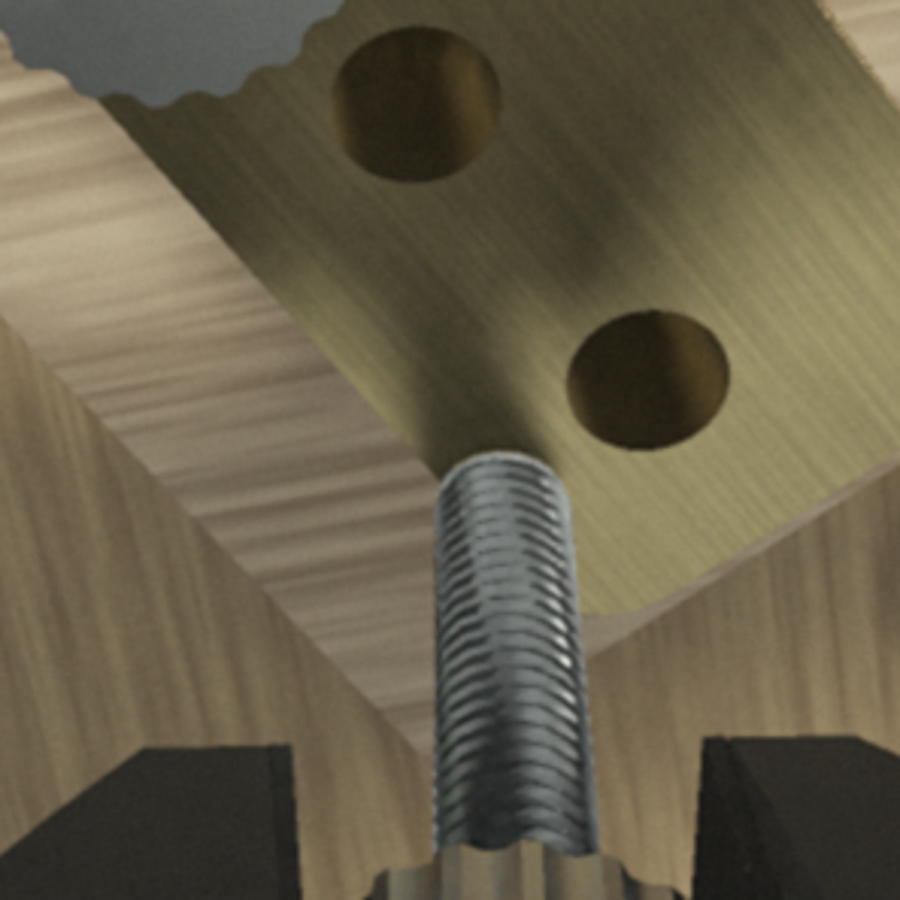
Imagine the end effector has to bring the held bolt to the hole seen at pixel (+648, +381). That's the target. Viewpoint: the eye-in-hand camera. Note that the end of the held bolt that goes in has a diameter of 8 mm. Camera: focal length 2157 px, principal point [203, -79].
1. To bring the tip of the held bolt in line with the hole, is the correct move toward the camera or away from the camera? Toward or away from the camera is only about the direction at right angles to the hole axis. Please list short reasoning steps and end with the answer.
Tip at [502, 503], hole at [648, 381]
Gap along the axis ≈ 0.6 mm
Pushed straight in, it lands at [501, 498]
Its miss has a component of 75.3 px away from the camera
Scale that way ≈ 14.69 px/mm
Offset = 75.3 / 14.69 = 5.1 mm
=> Toward
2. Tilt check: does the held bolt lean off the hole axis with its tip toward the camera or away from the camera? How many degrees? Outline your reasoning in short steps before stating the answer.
Tip at [502, 503]
20 mm back along its center line: [512, 759]
If it were straight, that would be at [558, 748]
The difference has a component of 1.5 px away from the camera
At about 16.21 px/mm, that's 1.5 / 16.21 = 0.1 mm
Its back end leans asin(0.1 / 20) = 0° that way
=> 0 degrees
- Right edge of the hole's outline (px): [728, 360]
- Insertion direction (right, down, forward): [-0.01, -0.35, 0.94]
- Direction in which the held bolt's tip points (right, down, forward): [0.10, -0.39, 0.92]
